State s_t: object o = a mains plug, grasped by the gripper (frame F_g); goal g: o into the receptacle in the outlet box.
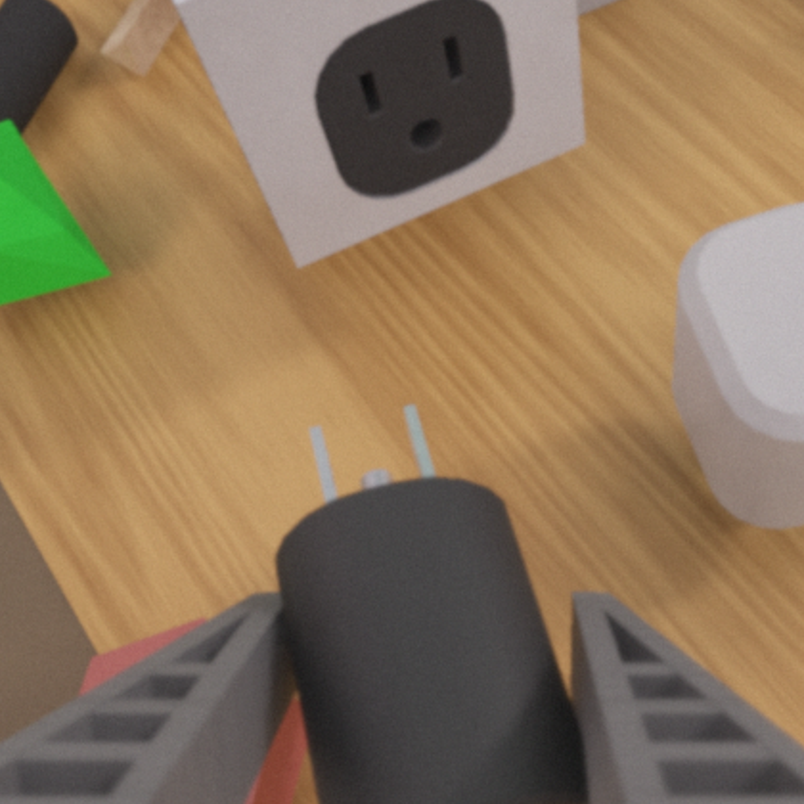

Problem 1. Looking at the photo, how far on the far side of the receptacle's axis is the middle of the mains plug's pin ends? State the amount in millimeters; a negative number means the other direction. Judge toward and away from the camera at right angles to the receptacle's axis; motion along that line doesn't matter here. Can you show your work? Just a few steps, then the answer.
Tip at [370, 452], receptacle at [420, 105]
Gap along the axis ≈ 41.7 mm
Pushed straight in, it lands at [275, 240]
Its miss has a component of 53.8 px away from the camera
Scale that way ≈ 5.02 px/mm
Offset = 53.8 / 5.02 = 10.7 mm
Answer: 10.7

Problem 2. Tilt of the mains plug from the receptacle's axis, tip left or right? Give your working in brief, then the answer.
Tip at [370, 452]
50 mm back along its center line: [456, 787]
If it were straight, that would be at [516, 780]
The difference has a component of 50.1 px left
At about 8.54 px/mm, that's 50.1 / 8.54 = 5.9 mm
Its rear end leans asin(5.9 / 50) = 7° that way, so its tip points right
Answer: right

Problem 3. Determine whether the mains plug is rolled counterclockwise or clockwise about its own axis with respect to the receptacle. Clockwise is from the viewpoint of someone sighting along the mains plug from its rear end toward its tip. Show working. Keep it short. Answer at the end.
Across its tip, its midline runs from [319, 464] to [419, 440]
Matched to the receptacle, that would run from [321, 468] to [418, 436]
So it's rolled about 8° clockwise
Answer: clockwise

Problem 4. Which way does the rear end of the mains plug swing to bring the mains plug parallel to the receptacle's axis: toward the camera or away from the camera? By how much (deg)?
8 degrees away
